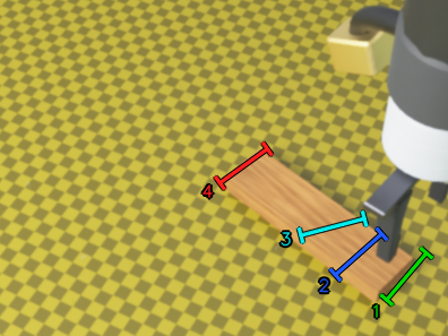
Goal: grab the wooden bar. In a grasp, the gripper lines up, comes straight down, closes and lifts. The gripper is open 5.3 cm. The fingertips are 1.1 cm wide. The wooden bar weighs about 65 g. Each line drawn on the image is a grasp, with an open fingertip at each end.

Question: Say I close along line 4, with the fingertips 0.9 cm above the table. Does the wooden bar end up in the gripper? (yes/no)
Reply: yes
